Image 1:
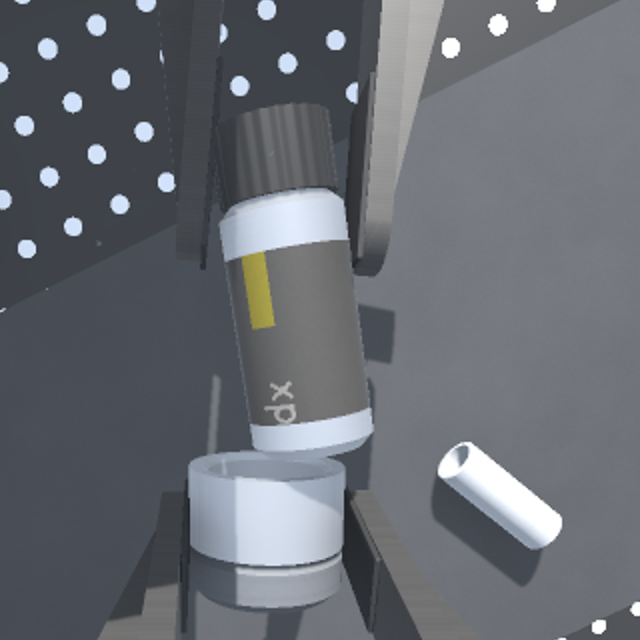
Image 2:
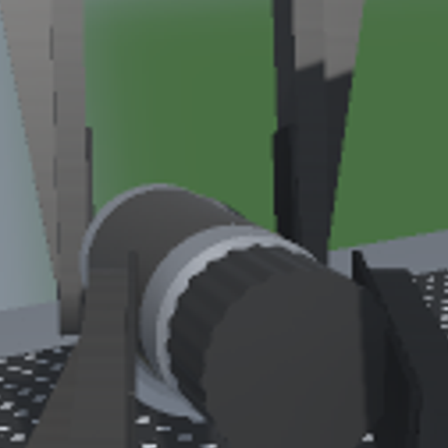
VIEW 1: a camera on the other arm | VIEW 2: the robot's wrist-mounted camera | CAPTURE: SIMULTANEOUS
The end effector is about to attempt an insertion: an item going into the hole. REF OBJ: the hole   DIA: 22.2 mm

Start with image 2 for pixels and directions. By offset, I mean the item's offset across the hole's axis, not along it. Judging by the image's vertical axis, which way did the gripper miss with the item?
Up

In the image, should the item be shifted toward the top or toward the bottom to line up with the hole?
Toward the bottom

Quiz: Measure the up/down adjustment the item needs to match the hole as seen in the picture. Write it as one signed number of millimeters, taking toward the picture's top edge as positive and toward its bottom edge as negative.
-9.8 mm

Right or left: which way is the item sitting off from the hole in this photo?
left

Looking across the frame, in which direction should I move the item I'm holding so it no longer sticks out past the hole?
To the right.

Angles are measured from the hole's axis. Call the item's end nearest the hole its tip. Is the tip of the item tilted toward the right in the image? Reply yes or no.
no

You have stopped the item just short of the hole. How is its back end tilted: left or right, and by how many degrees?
Right, 9.3°

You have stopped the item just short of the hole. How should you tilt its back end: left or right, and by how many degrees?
Left, 9.3°
